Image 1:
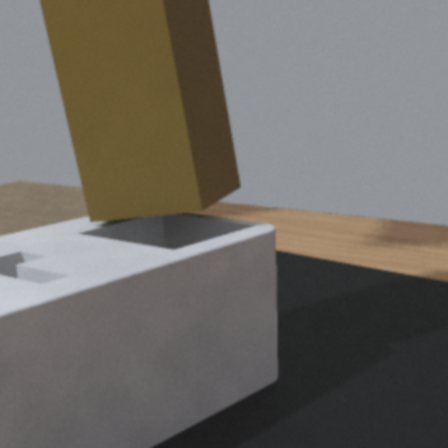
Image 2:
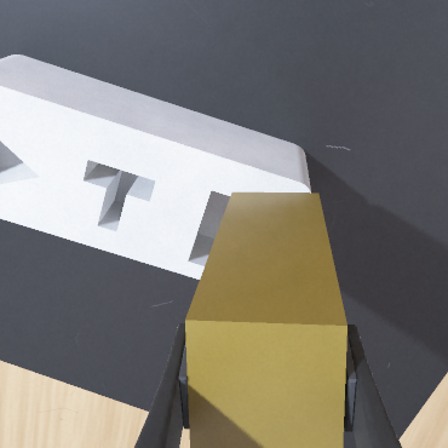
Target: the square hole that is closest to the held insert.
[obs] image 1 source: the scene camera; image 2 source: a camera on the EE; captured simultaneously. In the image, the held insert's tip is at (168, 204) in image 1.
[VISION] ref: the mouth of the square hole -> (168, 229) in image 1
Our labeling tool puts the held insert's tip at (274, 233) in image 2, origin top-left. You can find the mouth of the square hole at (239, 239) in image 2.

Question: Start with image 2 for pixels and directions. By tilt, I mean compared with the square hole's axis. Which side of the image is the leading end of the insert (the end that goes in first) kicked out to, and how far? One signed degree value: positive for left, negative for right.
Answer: -2°
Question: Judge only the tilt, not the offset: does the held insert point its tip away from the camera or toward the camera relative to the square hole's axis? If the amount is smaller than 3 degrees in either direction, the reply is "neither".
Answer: away
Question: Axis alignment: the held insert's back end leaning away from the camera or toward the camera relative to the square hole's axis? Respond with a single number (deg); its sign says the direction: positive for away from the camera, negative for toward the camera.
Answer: -8
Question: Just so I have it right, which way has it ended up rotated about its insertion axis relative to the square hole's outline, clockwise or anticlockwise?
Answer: Anticlockwise
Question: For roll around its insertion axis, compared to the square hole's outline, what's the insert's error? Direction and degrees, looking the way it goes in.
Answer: Counterclockwise 19°
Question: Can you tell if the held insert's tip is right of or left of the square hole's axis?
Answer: right
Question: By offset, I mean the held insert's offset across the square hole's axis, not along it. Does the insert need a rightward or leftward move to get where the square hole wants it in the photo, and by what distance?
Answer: Leftward, 16 mm
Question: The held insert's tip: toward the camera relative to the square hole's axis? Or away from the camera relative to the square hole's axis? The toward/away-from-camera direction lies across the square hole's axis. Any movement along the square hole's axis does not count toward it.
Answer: toward
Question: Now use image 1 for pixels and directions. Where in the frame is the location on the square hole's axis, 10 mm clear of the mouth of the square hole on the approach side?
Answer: (166, 198)
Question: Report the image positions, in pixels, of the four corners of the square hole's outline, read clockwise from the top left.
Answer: (76, 233), (162, 212), (255, 225), (174, 250)
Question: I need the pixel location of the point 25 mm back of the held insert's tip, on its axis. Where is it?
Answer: (153, 127)
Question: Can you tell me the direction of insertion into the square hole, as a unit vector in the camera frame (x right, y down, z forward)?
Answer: [0.00, 0.94, 0.34]
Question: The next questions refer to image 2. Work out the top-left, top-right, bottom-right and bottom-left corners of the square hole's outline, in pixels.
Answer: (211, 190), (294, 216), (266, 285), (187, 261)
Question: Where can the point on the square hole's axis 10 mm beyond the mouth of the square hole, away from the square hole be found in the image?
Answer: (238, 250)
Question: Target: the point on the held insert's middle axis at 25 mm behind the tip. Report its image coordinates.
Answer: (273, 255)
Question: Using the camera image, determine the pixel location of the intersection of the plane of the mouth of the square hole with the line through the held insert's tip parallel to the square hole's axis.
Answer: (274, 228)
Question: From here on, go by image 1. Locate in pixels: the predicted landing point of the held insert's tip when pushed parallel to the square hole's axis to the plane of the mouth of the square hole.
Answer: (169, 218)
